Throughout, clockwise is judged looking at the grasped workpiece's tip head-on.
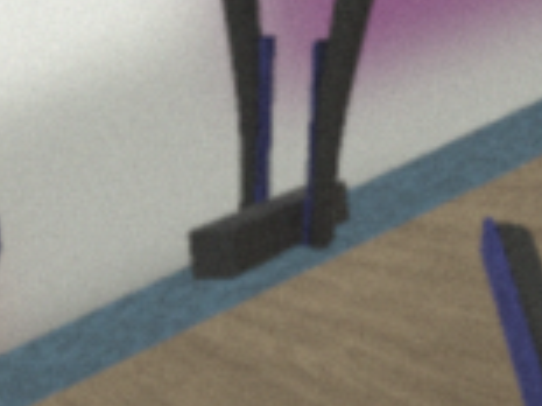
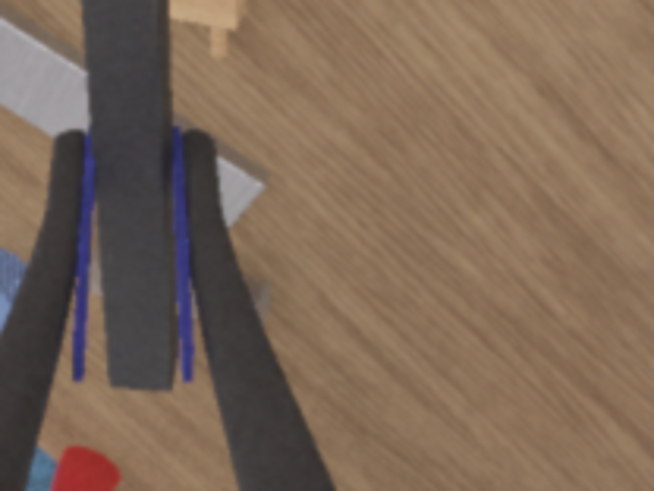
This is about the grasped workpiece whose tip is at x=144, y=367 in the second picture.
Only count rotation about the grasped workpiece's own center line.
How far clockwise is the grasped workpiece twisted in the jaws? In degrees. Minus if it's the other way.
-9
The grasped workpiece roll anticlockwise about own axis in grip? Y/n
yes
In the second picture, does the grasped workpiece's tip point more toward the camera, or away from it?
away
